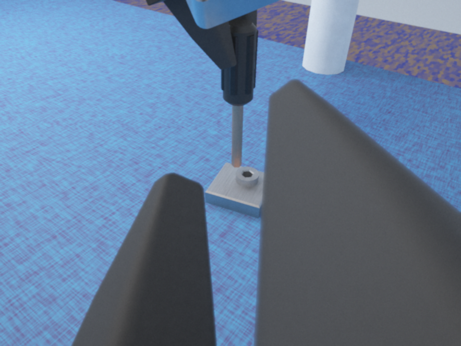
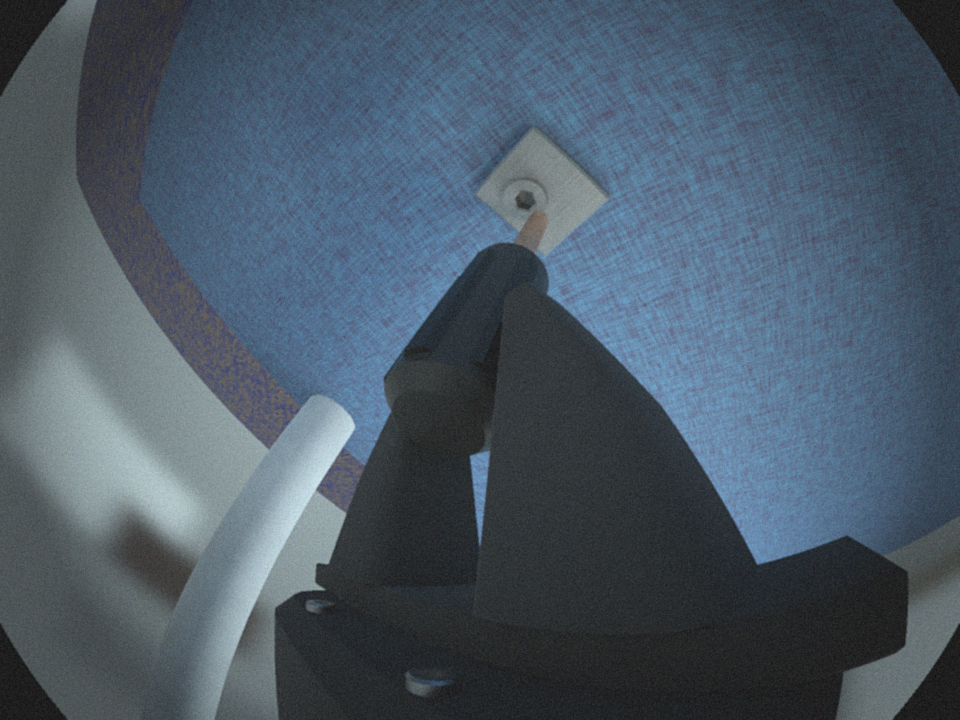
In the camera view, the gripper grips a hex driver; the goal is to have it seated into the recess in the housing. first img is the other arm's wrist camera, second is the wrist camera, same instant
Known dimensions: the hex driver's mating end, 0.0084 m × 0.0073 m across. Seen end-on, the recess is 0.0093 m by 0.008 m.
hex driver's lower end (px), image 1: x=236, y=165
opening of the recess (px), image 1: x=247, y=173
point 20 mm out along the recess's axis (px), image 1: x=248, y=153
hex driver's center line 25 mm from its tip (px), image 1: x=237, y=139
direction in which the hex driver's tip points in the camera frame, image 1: [-0.01, 0.78, 0.63]
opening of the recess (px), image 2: x=524, y=201
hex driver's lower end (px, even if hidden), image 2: x=539, y=218
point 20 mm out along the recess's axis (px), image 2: x=514, y=212
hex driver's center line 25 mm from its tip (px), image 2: x=530, y=237
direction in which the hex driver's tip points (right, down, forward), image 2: [0.28, -0.62, 0.73]
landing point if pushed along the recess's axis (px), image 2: x=541, y=215
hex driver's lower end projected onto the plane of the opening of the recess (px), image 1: x=236, y=170
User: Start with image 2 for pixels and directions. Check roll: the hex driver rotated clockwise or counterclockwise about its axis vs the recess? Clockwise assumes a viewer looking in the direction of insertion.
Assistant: clockwise
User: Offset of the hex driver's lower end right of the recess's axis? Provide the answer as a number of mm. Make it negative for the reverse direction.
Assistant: 7.9
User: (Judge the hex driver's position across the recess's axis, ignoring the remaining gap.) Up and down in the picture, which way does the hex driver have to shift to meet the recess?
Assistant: Up
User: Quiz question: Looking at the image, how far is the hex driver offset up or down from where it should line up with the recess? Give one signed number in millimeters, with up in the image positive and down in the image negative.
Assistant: -5.7 mm
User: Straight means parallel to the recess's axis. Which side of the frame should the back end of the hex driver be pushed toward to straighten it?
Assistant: Left
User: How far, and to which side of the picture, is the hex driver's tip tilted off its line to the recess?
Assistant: 1.5° to the left
